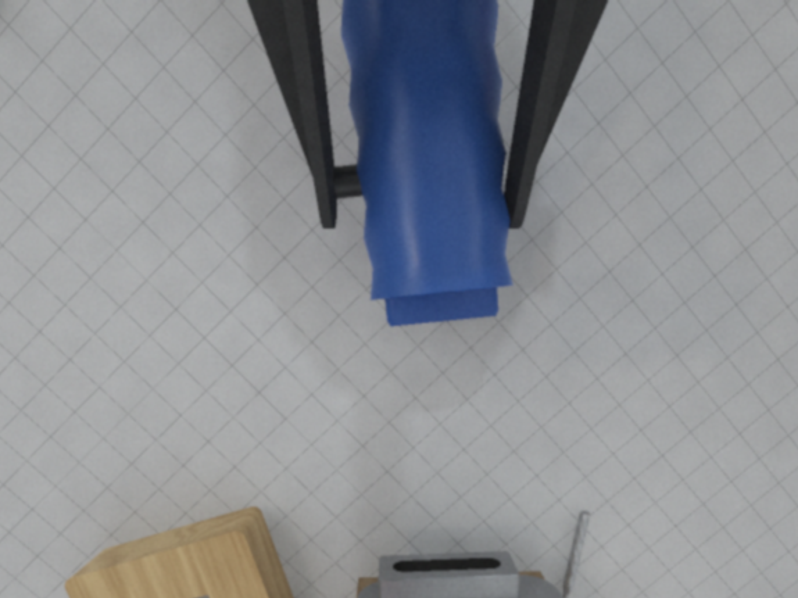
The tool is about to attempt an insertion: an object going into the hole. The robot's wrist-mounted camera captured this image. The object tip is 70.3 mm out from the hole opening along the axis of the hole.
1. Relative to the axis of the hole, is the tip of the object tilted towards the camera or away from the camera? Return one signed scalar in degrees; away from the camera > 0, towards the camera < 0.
1
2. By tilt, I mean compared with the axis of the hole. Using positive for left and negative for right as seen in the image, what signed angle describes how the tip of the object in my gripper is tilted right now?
-4°
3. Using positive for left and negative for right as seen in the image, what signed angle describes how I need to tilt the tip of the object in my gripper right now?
4°
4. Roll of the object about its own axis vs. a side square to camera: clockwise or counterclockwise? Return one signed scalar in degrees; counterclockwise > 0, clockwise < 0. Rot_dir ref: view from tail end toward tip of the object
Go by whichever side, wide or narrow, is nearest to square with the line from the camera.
4
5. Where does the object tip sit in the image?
[443, 321]
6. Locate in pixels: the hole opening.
[446, 564]
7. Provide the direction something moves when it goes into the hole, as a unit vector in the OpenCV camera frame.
[0.03, 0.98, 0.20]
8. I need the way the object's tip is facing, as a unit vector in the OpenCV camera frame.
[0.10, 0.97, 0.21]
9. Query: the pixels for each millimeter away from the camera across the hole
1.7
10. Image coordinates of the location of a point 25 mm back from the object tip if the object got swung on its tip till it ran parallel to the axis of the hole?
[441, 220]
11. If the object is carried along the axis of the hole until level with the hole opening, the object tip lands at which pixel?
[445, 568]
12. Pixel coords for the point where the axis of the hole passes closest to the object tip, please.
[444, 320]
